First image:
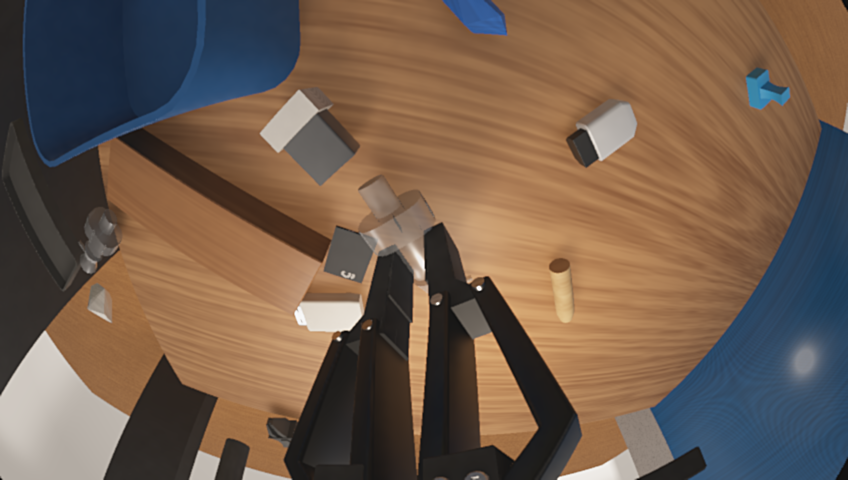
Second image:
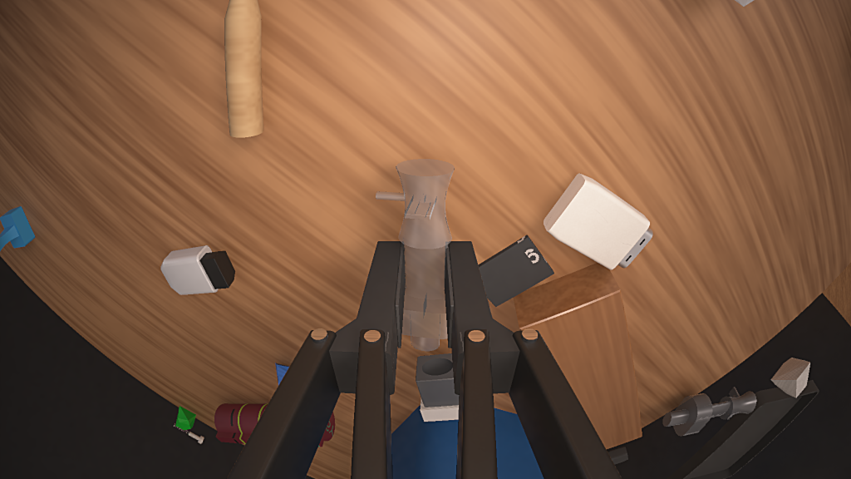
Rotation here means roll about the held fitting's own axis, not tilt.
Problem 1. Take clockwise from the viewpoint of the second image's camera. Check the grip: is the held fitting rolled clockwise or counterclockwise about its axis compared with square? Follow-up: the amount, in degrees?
clockwise, 9.8 deg
